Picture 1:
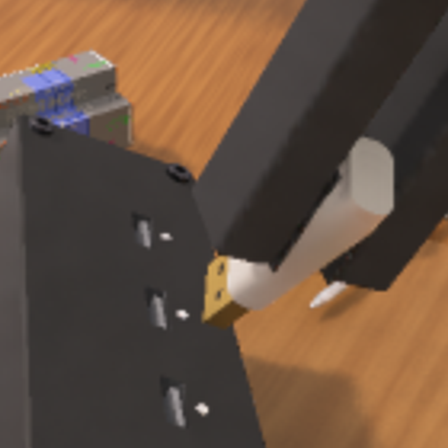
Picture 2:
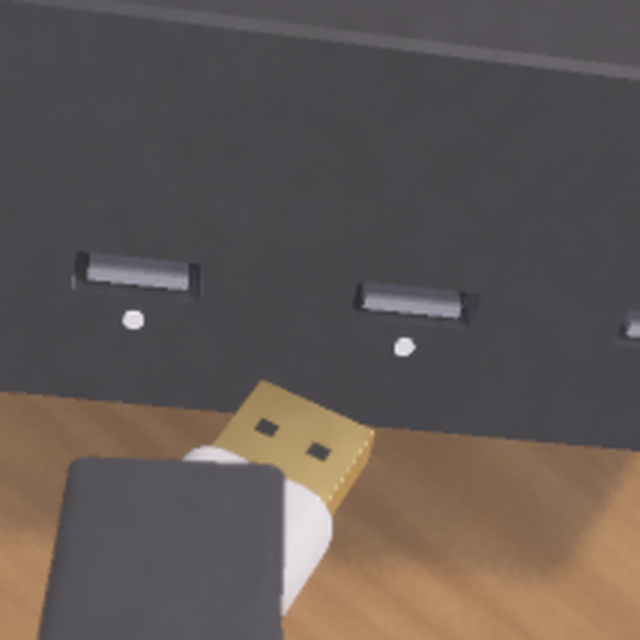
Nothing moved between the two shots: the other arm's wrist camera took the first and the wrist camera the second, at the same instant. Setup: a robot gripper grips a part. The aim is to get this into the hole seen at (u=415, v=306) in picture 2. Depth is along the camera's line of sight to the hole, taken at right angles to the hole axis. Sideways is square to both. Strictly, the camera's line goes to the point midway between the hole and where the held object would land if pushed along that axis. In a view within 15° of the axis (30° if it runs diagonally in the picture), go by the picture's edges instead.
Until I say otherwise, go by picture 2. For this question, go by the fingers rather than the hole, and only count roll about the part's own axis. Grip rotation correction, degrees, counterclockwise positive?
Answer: +8.0°
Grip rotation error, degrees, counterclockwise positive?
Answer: -8.0°
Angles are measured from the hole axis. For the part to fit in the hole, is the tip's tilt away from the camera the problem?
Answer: Yes
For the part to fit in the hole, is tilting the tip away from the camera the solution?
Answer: No
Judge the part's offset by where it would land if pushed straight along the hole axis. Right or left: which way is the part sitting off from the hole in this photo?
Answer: left
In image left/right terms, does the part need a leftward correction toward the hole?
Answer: No
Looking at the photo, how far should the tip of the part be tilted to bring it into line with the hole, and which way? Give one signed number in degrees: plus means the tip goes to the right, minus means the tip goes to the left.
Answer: -26.8°
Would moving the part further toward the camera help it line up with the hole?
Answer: Yes
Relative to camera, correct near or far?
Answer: Near
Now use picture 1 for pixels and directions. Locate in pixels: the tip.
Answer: (215, 297)
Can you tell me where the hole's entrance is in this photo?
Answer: (157, 307)
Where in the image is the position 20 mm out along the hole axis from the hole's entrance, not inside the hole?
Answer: (203, 228)
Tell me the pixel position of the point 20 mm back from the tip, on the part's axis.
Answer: (272, 253)
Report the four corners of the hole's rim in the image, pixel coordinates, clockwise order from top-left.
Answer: (143, 285), (165, 292), (172, 331), (150, 323)
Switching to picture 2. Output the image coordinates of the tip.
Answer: (314, 420)
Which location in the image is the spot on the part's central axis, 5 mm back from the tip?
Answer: (291, 452)
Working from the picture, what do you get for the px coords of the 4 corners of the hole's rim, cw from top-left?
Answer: (358, 281), (482, 294), (470, 330), (348, 318)
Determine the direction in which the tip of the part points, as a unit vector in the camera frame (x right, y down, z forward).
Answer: [0.43, -0.61, 0.66]
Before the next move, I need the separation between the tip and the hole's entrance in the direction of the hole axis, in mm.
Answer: 12
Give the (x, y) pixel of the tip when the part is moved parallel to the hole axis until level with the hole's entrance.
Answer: (308, 331)
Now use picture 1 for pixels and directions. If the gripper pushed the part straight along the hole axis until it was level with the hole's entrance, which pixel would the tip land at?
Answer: (186, 346)
